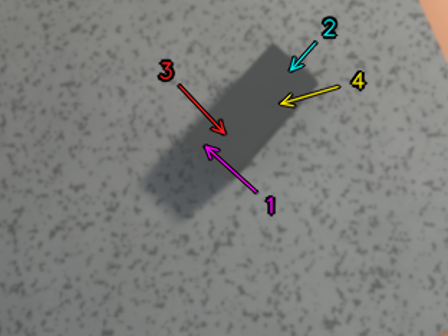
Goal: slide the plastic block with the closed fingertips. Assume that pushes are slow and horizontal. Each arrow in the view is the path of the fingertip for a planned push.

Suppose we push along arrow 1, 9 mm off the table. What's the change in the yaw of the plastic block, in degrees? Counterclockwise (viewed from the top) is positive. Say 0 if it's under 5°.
-32
